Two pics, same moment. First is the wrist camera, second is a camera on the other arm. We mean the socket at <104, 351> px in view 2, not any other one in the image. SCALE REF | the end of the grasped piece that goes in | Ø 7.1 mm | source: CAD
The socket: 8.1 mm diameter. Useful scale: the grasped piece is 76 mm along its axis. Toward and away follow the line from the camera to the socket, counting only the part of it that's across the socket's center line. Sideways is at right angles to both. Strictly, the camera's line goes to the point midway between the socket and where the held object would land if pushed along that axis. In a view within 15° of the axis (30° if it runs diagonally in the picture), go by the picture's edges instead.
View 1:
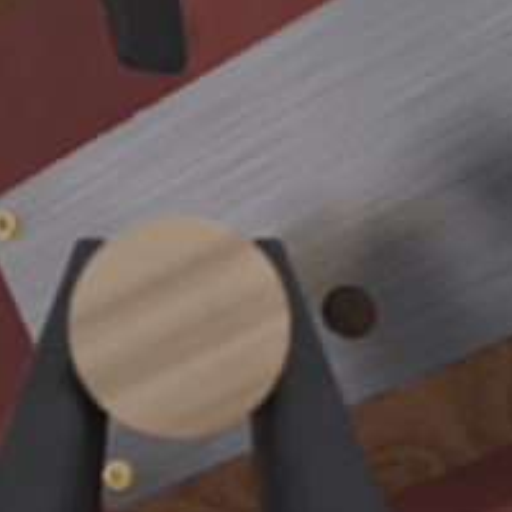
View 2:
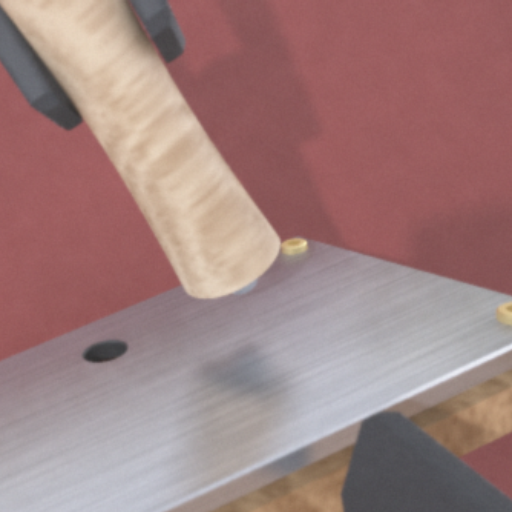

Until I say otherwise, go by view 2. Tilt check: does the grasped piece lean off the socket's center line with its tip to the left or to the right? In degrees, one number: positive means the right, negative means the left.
+19.7
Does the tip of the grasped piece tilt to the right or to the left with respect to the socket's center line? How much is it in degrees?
right, 19.7°
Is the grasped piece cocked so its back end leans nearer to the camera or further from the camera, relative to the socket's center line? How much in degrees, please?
nearer, 9.1°
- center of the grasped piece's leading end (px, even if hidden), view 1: (179, 322)
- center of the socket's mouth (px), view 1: (348, 312)
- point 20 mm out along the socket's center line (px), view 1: (325, 331)
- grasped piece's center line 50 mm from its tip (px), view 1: (179, 323)
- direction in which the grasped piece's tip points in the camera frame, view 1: [0.00, 0.15, 0.99]
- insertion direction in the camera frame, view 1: [0.34, 0.01, 0.94]
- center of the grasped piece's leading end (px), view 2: (244, 285)
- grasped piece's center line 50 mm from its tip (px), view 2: (97, 51)
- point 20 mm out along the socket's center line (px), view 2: (82, 254)
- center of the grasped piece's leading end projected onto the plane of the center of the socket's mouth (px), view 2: (249, 320)
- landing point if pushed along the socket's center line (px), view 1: (193, 316)
